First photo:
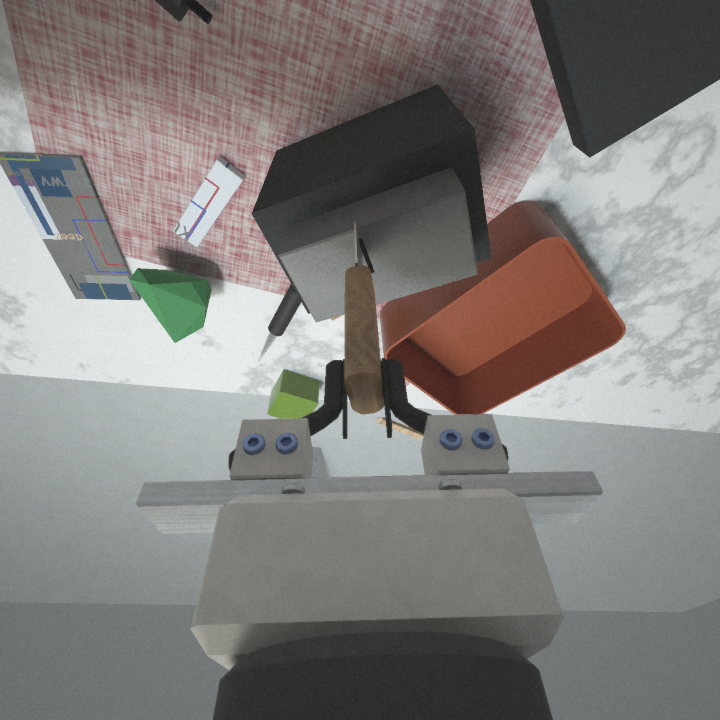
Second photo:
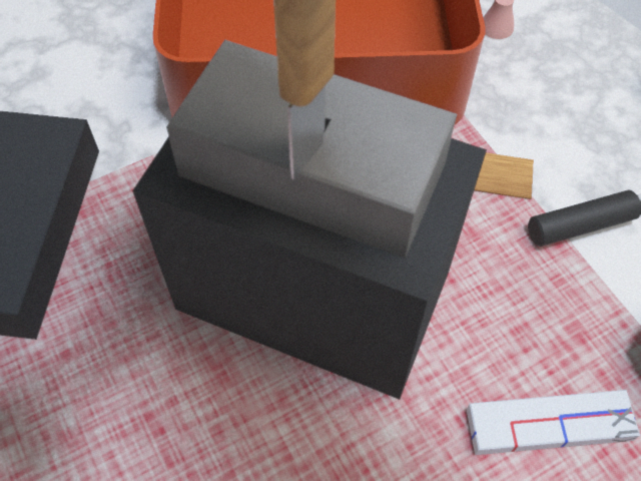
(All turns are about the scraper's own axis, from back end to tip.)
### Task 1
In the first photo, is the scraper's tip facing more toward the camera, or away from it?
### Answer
Away
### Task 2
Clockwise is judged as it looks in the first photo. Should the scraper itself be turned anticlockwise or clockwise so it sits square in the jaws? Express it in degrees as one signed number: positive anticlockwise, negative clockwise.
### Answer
-9.3
